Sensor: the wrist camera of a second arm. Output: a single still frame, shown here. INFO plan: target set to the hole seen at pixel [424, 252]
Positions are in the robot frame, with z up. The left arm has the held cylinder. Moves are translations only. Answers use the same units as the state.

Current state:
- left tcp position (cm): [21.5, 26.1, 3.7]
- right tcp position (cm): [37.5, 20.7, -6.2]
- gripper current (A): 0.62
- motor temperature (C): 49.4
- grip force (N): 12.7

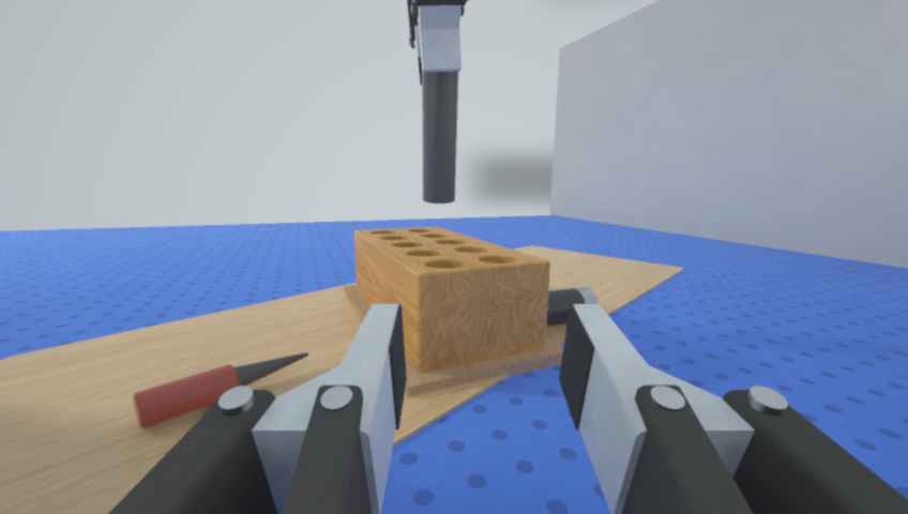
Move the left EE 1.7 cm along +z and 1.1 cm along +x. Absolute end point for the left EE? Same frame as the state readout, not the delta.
[22.6, 26.1, 5.4]
